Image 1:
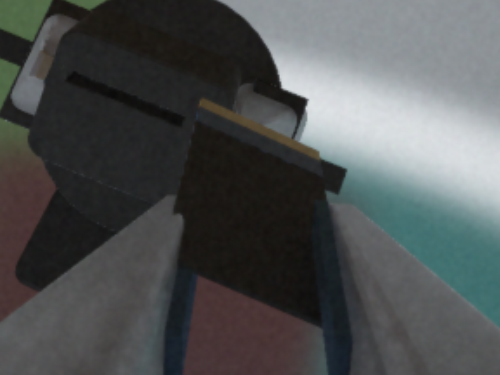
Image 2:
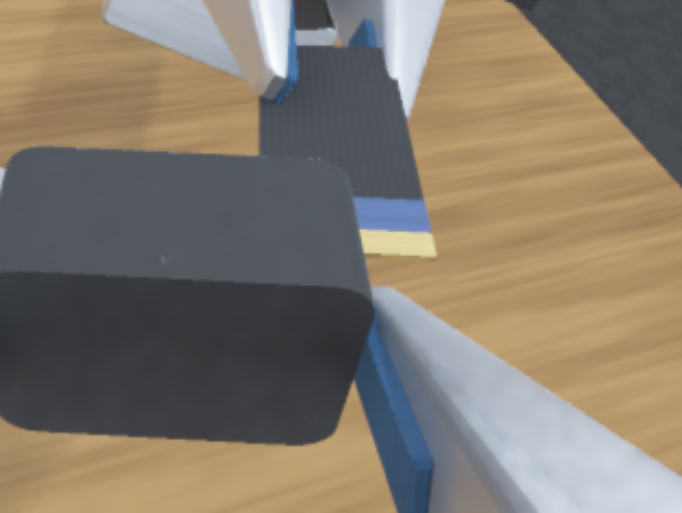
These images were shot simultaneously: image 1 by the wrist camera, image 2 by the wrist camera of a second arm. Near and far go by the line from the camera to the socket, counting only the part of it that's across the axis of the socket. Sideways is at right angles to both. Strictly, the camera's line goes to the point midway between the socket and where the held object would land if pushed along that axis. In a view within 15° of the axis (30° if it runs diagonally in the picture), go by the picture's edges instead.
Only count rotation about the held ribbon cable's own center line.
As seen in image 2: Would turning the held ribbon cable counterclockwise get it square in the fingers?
no
